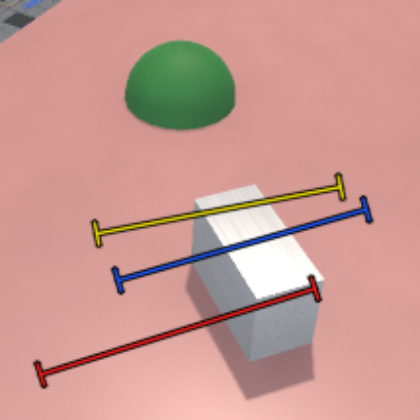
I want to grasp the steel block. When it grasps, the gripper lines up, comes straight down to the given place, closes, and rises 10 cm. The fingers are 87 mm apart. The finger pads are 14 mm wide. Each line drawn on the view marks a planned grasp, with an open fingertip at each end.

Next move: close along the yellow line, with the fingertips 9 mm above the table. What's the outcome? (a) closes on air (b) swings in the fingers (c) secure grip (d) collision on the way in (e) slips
a
